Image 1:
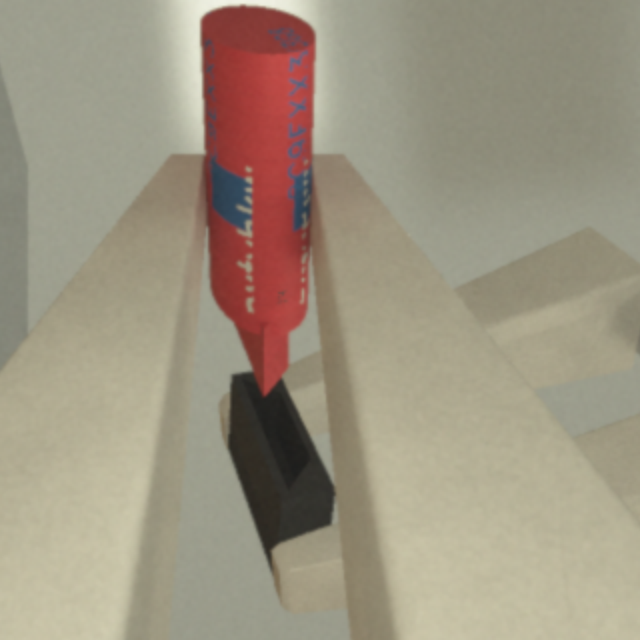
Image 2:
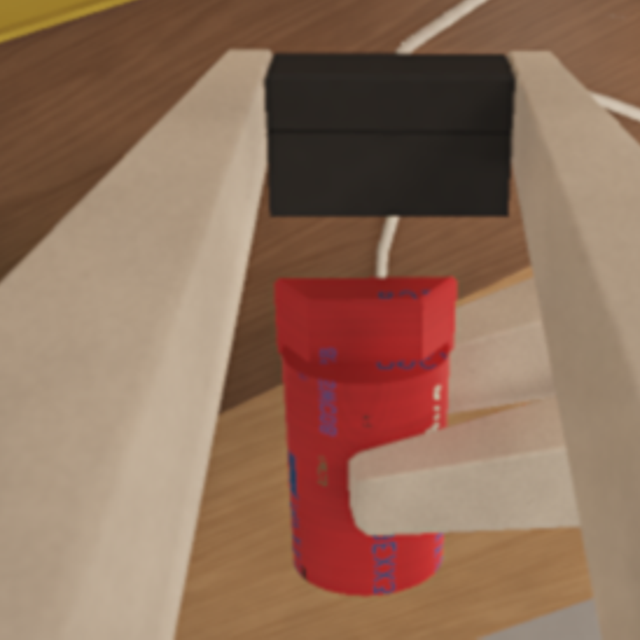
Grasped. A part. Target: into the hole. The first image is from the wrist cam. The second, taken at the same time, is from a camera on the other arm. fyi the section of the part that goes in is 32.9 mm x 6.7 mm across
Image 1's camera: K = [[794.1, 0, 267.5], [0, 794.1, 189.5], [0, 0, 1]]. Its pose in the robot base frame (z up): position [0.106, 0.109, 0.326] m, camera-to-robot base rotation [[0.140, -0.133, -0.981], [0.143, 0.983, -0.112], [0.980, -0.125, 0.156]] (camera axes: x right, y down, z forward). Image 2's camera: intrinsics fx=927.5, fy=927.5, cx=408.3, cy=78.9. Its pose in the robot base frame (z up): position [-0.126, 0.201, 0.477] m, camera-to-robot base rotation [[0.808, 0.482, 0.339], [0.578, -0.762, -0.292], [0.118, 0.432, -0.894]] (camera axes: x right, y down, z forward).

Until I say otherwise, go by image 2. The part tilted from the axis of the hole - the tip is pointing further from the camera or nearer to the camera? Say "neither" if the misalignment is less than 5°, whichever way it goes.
neither
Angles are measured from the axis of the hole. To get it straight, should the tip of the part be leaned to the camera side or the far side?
Lean it 3° to the far side.
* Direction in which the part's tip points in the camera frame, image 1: [0.00, 0.89, 0.46]
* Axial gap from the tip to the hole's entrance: 20 mm
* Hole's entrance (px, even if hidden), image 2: [389, 200]
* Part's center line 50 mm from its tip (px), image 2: [367, 497]
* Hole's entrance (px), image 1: [279, 426]
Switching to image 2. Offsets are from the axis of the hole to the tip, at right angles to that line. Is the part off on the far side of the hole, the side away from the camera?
Yes
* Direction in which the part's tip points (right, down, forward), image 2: [0.01, -0.92, -0.40]
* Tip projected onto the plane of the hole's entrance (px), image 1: [253, 416]
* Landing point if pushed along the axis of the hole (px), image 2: [364, 188]
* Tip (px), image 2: [365, 288]
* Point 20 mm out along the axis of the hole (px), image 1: [284, 351]
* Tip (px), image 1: [258, 343]
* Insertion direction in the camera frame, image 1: [-0.05, 0.89, 0.44]
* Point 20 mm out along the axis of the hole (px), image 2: [389, 304]
